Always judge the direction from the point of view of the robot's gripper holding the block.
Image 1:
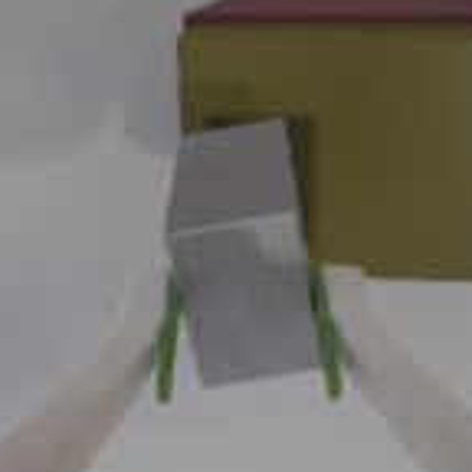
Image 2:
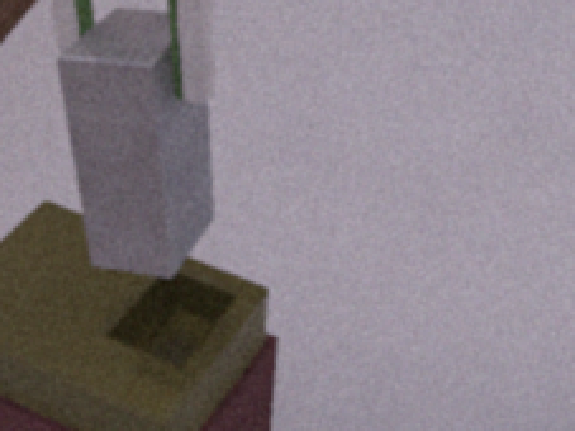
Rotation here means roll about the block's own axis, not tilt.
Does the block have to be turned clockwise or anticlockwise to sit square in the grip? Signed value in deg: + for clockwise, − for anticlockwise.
10
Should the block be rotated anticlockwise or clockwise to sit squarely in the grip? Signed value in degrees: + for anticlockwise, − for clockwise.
-10
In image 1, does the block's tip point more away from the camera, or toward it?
away
